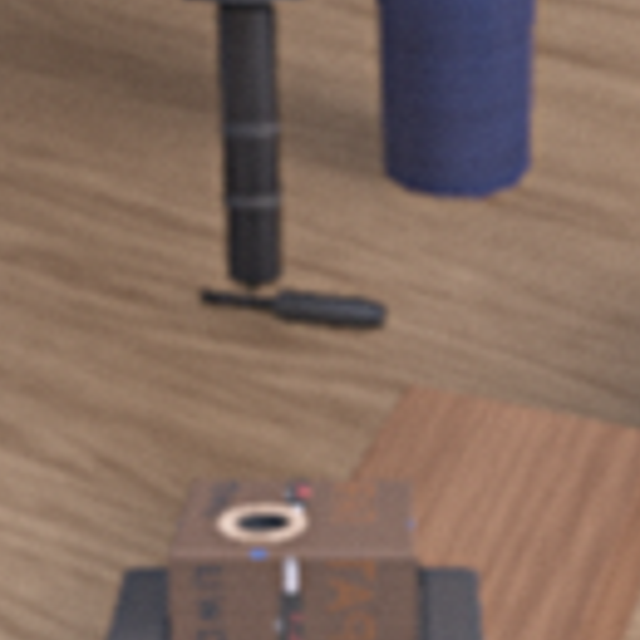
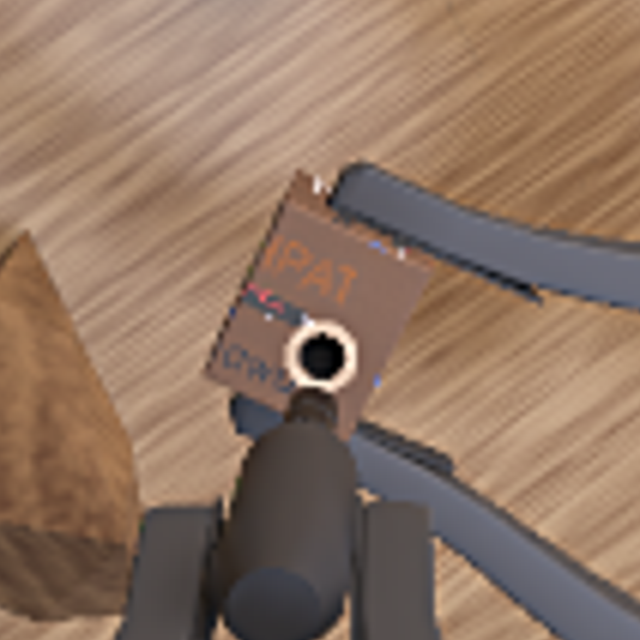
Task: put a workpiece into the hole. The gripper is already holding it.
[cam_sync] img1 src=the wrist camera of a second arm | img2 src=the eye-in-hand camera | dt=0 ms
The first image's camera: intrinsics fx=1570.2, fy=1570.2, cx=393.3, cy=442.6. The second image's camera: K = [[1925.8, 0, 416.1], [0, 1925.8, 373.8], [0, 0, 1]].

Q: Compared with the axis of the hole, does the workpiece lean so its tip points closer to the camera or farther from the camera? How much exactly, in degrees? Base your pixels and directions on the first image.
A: 0 deg
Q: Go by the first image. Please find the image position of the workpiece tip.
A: (255, 284)
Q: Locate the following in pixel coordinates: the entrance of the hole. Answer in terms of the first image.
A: (262, 522)
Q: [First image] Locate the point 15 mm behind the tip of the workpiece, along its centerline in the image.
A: (250, 145)
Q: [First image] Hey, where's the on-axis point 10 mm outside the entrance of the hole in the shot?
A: (260, 440)
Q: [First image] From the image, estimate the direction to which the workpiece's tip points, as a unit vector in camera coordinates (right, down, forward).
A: [0.00, 0.94, 0.34]
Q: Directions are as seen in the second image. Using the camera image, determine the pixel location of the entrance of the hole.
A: (321, 357)
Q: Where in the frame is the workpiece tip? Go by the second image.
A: (312, 408)
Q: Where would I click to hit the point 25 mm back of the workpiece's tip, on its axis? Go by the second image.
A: (301, 466)
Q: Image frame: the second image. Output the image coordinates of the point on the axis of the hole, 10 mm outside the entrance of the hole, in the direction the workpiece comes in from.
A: (318, 374)
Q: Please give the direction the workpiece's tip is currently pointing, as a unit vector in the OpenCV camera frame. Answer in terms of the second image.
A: [0.00, -0.24, 0.97]
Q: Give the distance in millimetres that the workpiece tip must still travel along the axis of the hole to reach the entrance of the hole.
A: 28.0 mm
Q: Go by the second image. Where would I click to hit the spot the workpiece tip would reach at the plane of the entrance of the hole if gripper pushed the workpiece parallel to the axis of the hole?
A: (321, 356)
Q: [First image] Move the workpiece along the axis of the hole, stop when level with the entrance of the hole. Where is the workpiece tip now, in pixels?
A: (262, 522)
